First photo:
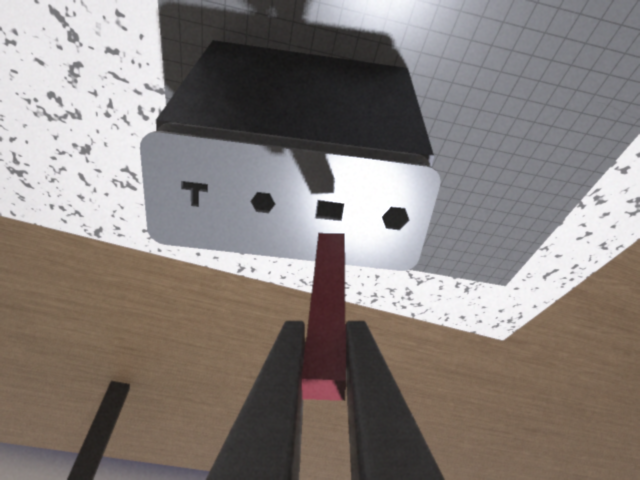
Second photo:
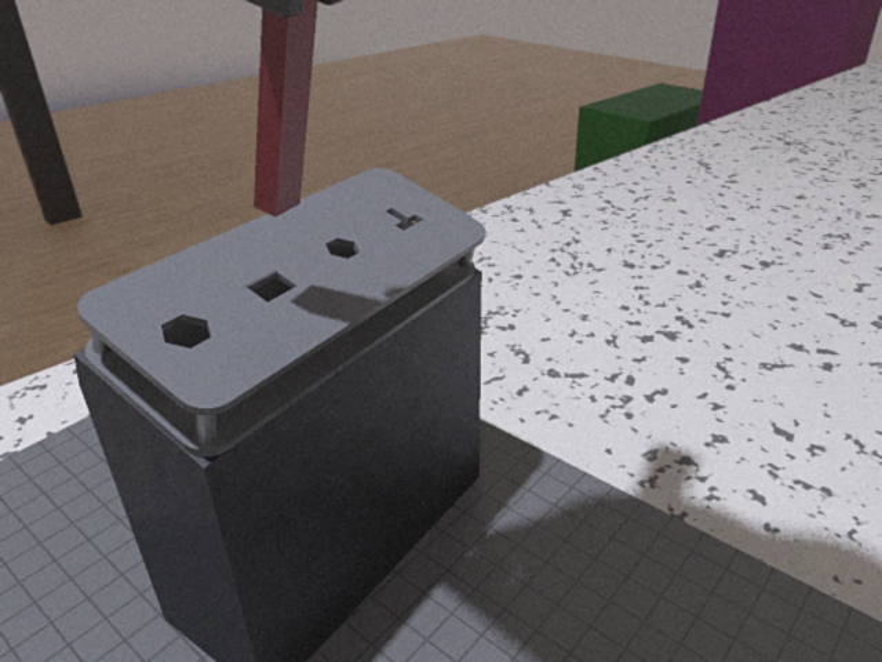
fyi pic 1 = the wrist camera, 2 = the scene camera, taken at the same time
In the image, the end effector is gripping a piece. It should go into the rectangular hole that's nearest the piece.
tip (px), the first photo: (331, 240)
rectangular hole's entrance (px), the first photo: (329, 210)
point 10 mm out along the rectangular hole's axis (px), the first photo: (330, 220)
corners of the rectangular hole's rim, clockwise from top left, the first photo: (318, 200), (344, 203), (341, 220), (315, 217)
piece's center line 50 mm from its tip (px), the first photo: (326, 329)
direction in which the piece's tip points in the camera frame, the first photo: [0.04, -0.49, 0.87]
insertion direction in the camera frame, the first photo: [0.00, -0.46, 0.89]
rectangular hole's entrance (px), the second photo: (272, 285)
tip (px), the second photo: (277, 205)
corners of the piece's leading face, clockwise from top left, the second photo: (253, 206), (278, 193), (300, 203), (275, 217)
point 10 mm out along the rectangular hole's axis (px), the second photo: (274, 259)
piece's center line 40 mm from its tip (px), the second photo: (286, 60)
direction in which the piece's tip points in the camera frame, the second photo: [-0.20, 0.76, 0.61]
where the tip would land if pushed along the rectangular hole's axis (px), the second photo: (271, 285)
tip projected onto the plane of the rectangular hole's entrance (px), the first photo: (330, 210)
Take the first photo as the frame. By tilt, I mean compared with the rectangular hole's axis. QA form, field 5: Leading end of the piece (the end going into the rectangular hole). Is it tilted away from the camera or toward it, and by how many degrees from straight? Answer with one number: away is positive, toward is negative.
-2°
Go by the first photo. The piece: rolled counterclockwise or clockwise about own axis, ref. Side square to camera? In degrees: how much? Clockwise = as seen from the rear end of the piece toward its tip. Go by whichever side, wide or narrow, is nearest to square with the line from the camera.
counterclockwise, 2°
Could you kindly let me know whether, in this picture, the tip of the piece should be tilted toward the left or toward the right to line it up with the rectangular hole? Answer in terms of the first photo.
The tip should be tilted toward the left.
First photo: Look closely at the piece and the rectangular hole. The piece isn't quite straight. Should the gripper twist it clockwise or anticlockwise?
clockwise
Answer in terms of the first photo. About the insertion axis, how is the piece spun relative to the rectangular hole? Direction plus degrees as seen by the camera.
CCW 7°
